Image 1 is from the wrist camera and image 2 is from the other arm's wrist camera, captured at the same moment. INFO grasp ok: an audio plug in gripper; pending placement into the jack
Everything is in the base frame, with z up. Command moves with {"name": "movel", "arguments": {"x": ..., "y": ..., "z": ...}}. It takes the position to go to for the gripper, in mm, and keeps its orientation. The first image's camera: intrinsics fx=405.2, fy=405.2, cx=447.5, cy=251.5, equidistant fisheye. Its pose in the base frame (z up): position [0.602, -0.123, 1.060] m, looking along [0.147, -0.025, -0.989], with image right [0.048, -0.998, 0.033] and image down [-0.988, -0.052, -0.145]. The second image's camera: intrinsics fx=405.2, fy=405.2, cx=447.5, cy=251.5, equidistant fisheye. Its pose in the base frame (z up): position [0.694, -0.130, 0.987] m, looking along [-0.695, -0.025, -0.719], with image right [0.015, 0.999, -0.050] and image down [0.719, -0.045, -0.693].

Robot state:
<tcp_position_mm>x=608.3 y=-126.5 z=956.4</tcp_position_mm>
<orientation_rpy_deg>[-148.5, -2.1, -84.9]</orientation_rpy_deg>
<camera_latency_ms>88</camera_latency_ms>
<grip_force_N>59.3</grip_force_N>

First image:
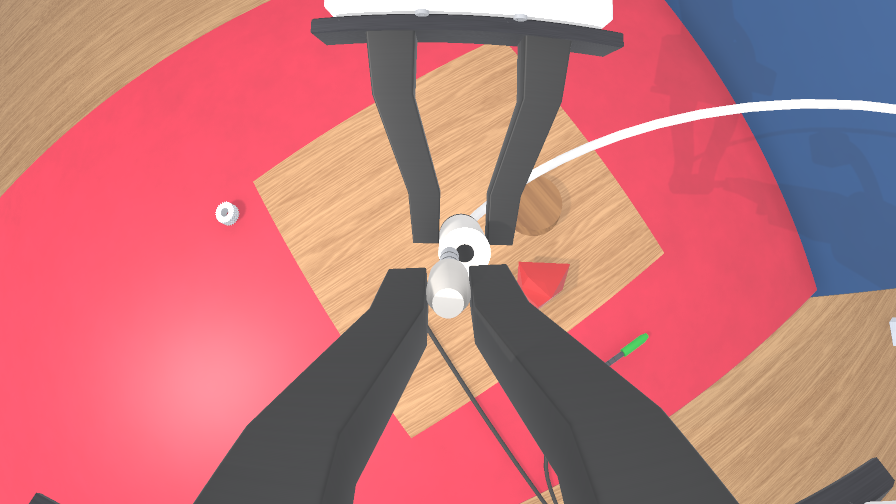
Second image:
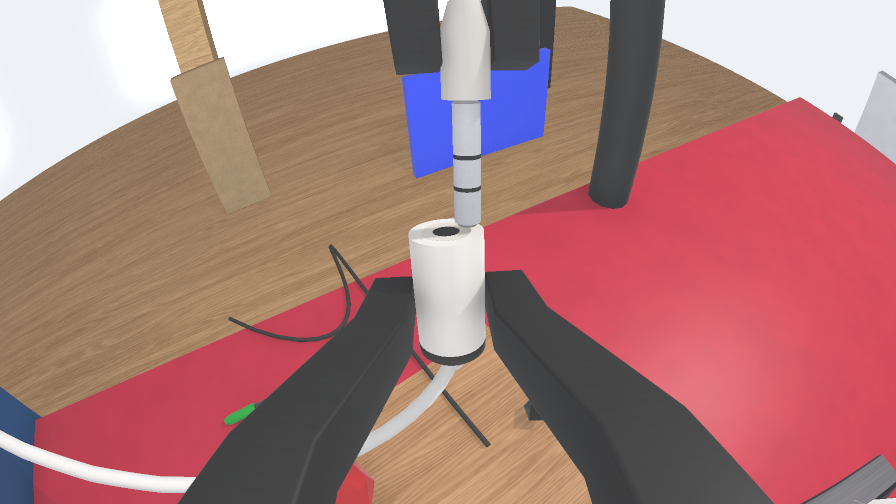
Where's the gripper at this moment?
x=608.3 y=-126.5 z=956.4
